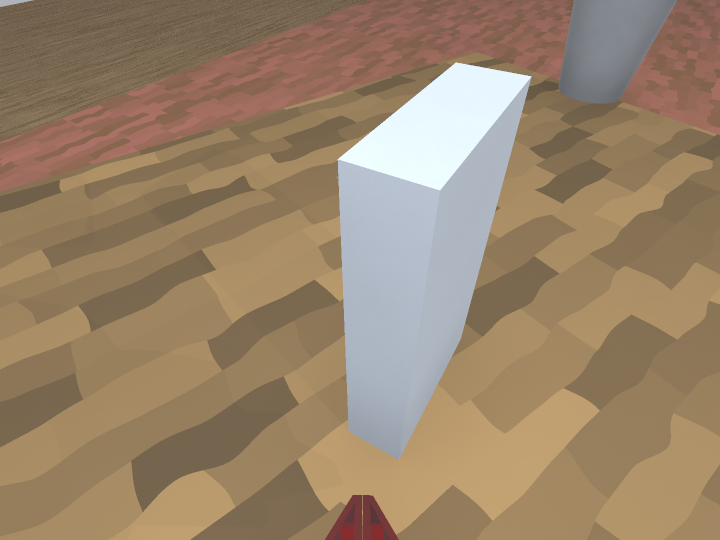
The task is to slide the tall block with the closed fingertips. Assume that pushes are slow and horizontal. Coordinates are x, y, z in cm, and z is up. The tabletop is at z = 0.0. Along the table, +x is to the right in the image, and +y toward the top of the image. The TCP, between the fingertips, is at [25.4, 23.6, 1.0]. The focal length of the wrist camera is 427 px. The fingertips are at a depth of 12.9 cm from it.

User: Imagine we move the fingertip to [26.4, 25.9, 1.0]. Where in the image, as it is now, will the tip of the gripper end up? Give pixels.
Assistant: [391, 431]

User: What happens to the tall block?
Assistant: It slides along with almost no turn.

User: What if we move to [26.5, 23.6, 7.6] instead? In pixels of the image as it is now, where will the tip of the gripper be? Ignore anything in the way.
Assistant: [424, 388]
